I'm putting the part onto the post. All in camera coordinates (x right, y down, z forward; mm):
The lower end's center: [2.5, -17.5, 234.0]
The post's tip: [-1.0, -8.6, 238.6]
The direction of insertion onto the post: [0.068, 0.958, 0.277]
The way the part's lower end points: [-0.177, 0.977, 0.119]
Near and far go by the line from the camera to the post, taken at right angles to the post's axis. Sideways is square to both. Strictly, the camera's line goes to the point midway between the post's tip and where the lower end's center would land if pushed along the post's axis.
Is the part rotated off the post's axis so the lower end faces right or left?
left
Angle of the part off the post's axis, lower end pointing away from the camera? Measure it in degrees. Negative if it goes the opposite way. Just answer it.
-9
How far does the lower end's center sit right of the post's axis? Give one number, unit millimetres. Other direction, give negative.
4
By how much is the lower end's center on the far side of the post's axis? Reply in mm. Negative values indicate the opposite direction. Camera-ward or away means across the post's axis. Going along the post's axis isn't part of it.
-2
